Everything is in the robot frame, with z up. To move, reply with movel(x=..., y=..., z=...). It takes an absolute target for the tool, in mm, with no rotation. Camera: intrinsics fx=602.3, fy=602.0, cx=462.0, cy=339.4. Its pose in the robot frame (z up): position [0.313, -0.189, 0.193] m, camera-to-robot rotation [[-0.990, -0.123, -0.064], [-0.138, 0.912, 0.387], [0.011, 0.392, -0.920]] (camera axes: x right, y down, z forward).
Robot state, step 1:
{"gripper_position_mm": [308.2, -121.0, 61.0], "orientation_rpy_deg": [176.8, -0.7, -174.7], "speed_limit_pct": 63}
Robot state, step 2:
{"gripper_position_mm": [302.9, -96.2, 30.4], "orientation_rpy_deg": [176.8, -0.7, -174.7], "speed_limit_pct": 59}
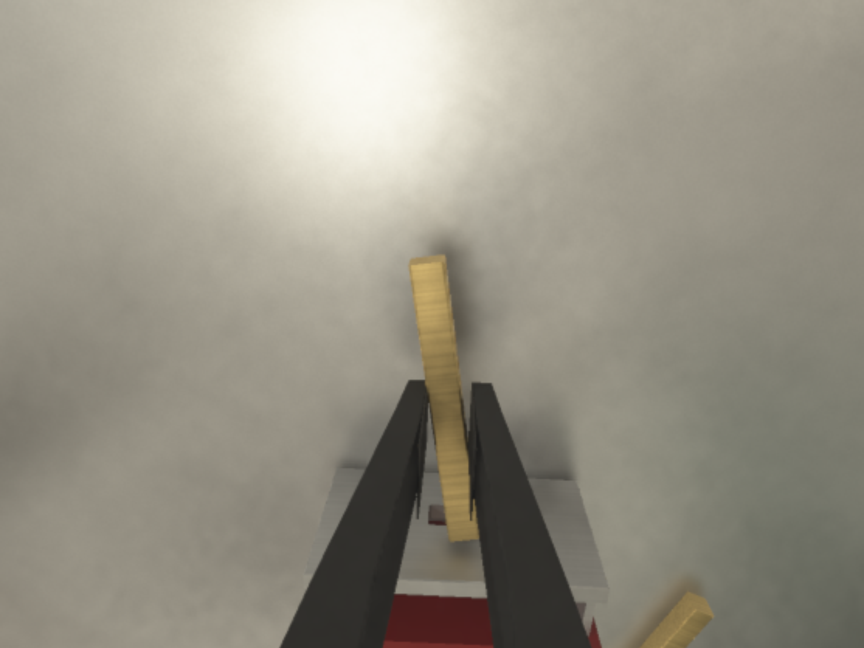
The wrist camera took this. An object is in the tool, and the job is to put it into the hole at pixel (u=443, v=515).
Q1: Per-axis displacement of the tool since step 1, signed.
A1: [-5.3, 24.8, -30.6]

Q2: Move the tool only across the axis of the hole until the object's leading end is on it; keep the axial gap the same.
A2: movel(x=309.5, y=-95.8, z=19.2)

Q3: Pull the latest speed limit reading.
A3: 59%
